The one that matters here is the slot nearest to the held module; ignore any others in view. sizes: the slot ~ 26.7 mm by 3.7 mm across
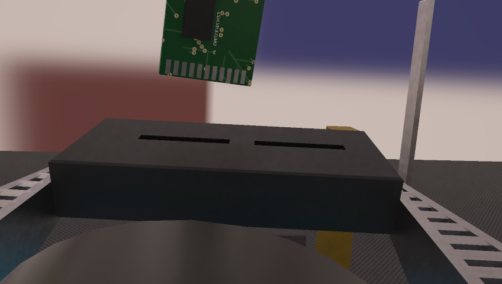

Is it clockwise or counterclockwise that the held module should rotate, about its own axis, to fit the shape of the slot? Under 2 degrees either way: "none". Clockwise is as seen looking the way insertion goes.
clockwise

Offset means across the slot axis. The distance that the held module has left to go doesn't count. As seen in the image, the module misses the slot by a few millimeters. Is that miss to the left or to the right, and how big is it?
To the right, 6.0 mm

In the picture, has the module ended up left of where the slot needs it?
No

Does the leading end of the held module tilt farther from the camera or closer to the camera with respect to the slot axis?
closer

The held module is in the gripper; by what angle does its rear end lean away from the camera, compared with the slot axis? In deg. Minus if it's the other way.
+6

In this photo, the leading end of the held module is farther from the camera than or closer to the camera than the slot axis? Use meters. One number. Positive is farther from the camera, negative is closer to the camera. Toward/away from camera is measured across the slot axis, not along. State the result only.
-0.0078

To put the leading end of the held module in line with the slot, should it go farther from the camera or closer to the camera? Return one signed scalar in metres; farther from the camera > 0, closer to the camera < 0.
+0.0078

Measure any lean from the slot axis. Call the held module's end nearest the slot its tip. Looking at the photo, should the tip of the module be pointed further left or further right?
It should be pointed further right.

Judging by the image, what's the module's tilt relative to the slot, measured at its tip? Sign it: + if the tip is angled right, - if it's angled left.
-7°
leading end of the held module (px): (206, 80)
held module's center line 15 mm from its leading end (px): (214, 21)
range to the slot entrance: 11.7 cm
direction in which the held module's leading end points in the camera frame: [-0.16, 0.96, 0.22]
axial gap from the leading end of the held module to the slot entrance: 0.0193 m
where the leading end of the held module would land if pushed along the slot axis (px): (205, 148)
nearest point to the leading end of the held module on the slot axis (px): (183, 74)
